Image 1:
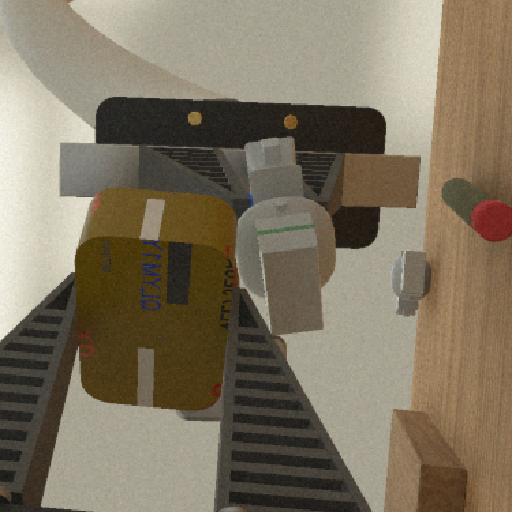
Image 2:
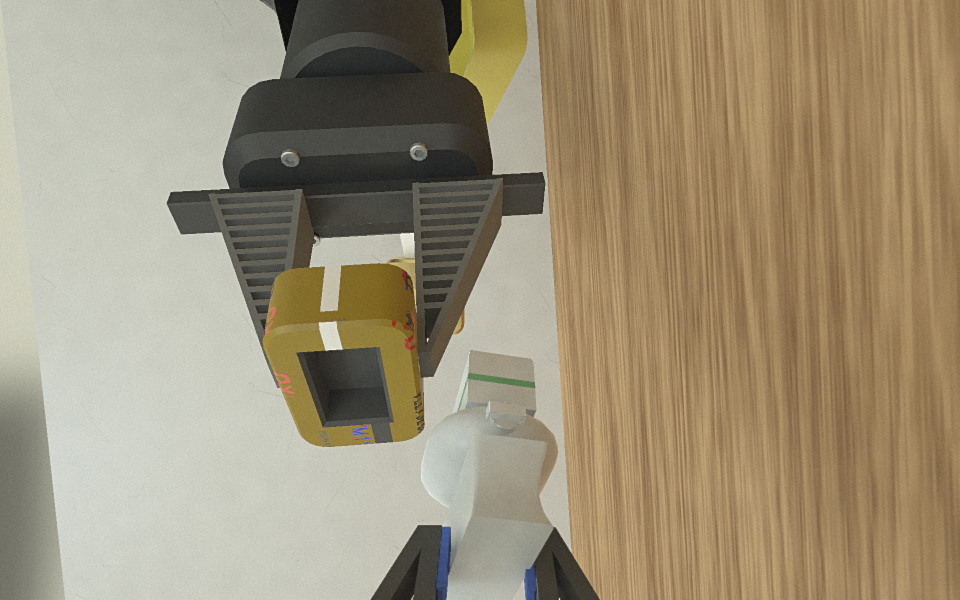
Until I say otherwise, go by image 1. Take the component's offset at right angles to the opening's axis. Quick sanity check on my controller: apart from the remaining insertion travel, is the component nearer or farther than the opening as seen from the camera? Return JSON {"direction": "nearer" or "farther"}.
{"direction": "farther"}
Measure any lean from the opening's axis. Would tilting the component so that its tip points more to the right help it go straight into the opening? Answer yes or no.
no
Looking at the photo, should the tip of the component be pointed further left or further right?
It should be pointed further left.
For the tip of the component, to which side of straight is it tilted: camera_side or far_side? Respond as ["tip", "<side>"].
["tip", "camera_side"]
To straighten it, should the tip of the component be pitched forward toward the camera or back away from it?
The tip should be pitched back away from the camera.
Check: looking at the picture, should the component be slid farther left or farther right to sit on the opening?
Farther left
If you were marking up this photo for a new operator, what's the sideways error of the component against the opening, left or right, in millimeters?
Right, 29.0 mm
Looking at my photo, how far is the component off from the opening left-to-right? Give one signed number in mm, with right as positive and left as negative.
+29.0 mm
